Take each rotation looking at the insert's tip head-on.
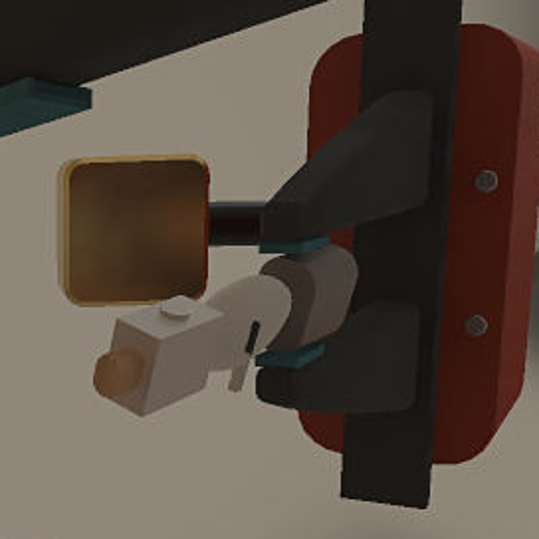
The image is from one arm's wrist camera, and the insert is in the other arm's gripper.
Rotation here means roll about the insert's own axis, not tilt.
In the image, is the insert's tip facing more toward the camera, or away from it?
toward

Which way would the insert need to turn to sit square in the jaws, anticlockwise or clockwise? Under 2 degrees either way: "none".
anticlockwise
